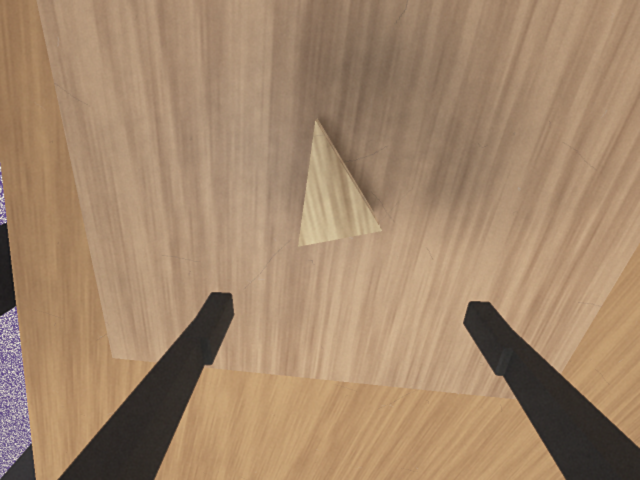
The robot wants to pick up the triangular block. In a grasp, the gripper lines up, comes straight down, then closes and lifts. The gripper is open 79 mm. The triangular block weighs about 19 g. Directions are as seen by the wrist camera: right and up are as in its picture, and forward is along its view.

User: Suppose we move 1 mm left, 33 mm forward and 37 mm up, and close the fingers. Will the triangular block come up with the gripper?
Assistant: No
